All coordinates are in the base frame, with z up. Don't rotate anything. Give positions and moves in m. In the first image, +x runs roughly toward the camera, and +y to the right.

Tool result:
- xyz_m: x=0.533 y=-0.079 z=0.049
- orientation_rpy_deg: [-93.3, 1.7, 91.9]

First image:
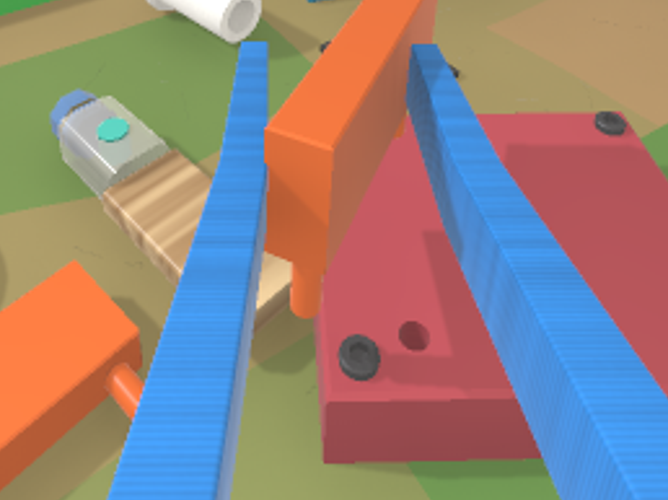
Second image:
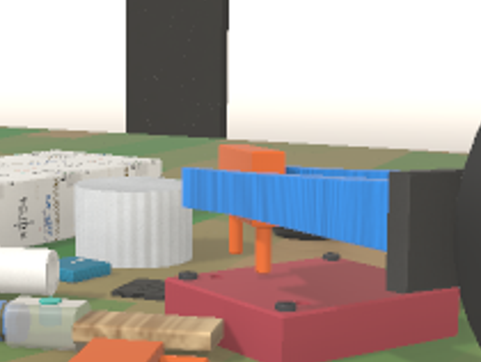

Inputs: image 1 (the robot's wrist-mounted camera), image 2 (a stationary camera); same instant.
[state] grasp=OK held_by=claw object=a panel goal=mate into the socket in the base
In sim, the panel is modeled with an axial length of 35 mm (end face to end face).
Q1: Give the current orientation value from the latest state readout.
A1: [-93.3, 1.7, 91.9]
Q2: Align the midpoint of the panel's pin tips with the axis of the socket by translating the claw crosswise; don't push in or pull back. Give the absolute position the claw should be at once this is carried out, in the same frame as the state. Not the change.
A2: x=0.527 y=-0.071 z=0.049
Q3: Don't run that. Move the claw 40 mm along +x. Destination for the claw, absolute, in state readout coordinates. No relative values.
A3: x=0.573 y=-0.079 z=0.049
